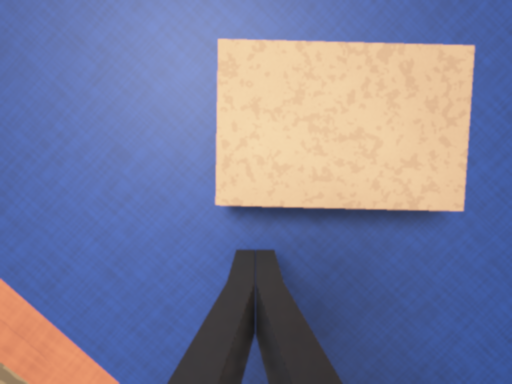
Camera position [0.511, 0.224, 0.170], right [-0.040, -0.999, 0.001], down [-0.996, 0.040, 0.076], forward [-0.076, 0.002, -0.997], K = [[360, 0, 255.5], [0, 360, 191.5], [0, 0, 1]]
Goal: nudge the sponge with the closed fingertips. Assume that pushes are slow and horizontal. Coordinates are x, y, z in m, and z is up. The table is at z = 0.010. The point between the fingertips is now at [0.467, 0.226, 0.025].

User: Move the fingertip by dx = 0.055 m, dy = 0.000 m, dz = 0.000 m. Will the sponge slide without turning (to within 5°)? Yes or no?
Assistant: No
